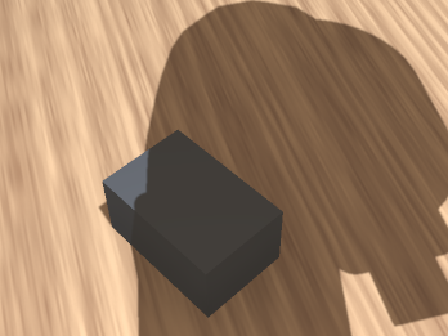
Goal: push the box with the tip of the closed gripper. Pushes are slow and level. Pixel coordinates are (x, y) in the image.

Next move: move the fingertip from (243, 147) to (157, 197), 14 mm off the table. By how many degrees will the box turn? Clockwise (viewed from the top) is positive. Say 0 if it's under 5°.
-36
